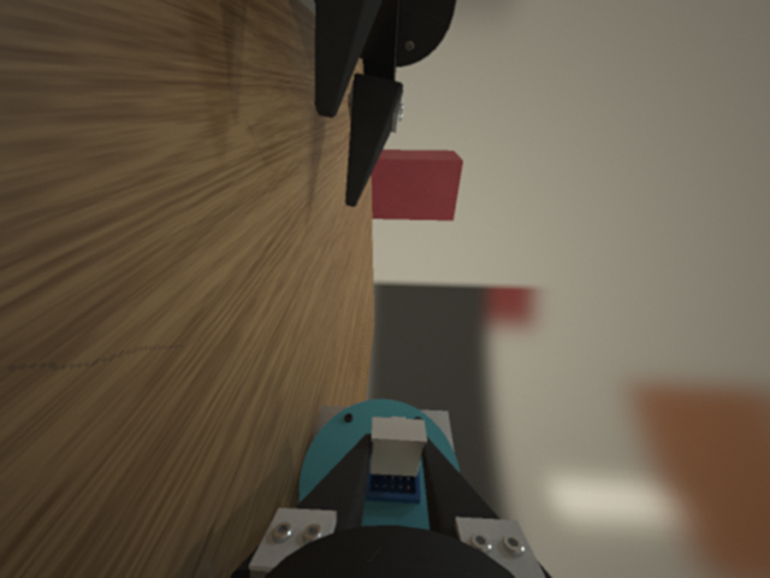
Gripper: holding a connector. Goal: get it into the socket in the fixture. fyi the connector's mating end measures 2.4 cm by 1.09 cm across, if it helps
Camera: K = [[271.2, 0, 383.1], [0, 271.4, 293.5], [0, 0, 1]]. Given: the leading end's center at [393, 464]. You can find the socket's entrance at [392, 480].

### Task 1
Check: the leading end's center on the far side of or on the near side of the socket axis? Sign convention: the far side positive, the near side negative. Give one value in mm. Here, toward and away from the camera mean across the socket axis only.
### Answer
3.6
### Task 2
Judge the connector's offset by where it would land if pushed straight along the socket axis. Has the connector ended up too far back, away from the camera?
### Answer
Yes
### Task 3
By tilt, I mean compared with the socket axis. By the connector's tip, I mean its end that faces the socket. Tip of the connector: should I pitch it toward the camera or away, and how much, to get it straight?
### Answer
Away, 9.2°
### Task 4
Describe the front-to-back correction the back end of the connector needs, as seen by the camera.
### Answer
Leaning toward the camera
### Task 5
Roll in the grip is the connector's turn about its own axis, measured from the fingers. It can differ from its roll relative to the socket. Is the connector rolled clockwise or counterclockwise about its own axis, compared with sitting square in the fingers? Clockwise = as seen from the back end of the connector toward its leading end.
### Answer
counterclockwise
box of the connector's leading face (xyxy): [369, 452, 417, 476]
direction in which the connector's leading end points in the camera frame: [-0.08, 0.90, 0.44]
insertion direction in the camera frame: [-0.01, 0.82, 0.57]
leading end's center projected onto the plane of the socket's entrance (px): [392, 473]
